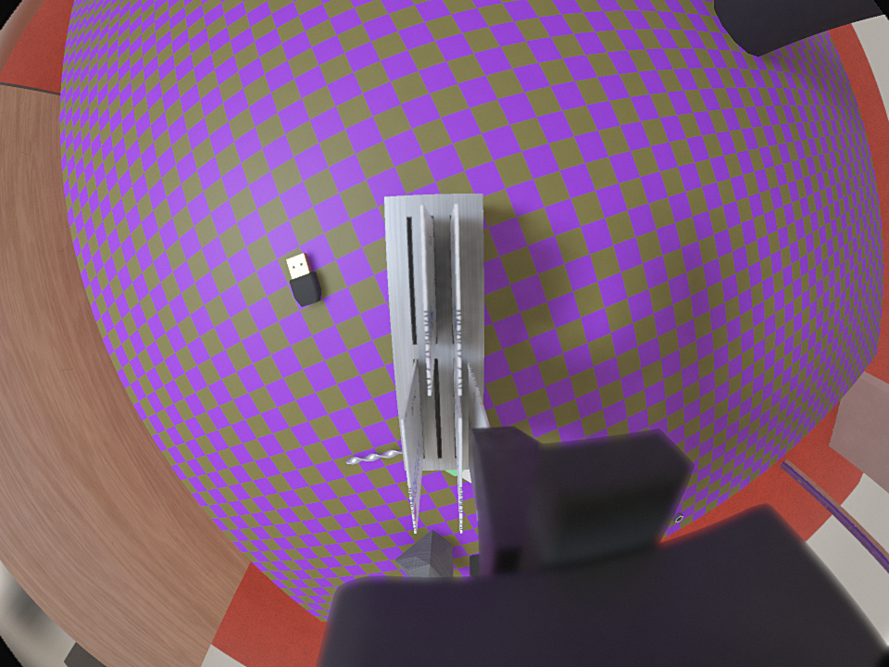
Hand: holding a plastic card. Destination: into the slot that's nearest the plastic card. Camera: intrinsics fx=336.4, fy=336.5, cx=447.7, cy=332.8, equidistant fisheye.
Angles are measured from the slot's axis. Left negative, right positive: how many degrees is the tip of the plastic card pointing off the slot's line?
-2°
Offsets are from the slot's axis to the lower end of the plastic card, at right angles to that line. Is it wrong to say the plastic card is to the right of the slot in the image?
No
